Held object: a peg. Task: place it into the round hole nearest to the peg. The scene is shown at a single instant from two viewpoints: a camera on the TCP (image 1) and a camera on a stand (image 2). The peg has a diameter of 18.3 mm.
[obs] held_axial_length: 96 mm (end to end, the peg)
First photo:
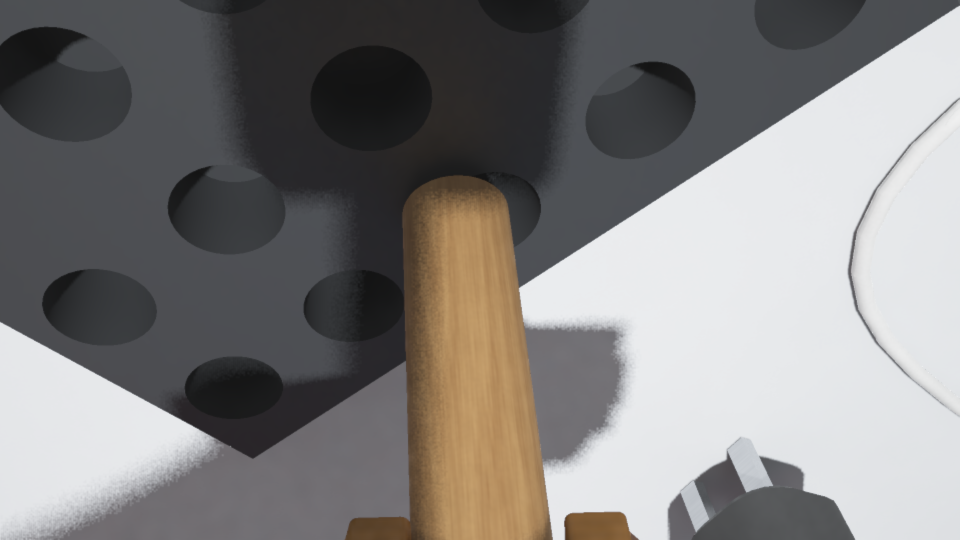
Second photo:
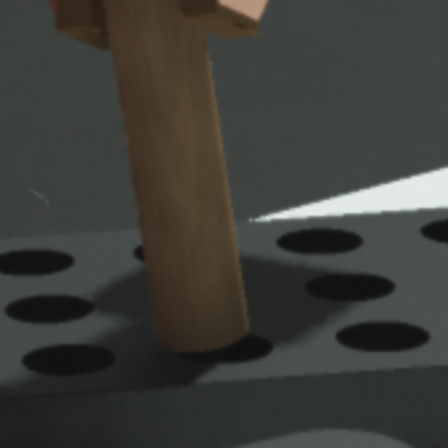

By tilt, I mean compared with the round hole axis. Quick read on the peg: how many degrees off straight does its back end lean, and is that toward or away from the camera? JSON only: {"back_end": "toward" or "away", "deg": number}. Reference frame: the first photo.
{"back_end": "away", "deg": 5.2}
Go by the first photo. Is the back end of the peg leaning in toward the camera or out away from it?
away
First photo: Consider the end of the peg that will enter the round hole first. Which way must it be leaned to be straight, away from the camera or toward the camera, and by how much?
Away from the camera, 5.2°
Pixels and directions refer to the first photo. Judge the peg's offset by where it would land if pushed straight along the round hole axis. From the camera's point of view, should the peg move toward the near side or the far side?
Toward the far side.
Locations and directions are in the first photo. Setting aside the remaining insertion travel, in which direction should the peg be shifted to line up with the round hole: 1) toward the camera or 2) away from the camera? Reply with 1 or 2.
2
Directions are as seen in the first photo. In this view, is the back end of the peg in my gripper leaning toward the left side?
Yes
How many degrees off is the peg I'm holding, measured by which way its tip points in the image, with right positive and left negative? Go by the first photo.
6.4°
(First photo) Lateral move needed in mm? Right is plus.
5.6 mm
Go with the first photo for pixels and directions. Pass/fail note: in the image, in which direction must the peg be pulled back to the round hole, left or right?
Right
